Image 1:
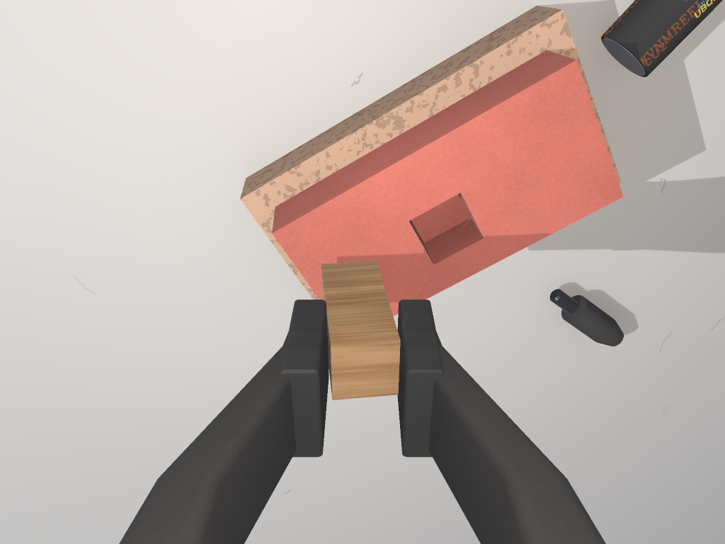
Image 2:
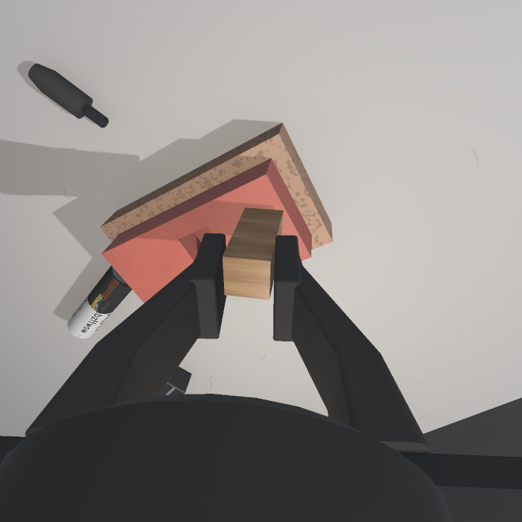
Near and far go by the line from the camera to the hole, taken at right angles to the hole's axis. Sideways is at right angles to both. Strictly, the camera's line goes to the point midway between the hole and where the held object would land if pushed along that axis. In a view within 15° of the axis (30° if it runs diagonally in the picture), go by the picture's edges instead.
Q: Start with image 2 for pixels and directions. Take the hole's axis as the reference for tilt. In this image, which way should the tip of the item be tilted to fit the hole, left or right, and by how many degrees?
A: Left, 2 degrees
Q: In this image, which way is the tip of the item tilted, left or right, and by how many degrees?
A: Right, 2 degrees
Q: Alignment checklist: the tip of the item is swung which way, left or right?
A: right
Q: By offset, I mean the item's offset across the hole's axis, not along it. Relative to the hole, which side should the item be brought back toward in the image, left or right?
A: Left
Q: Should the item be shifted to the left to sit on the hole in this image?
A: Yes
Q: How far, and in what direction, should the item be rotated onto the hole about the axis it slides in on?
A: 29 degrees counterclockwise
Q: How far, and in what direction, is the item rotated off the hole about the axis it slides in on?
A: 29 degrees clockwise
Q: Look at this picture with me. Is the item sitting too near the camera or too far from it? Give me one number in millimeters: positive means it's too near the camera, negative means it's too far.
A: +23.4 mm
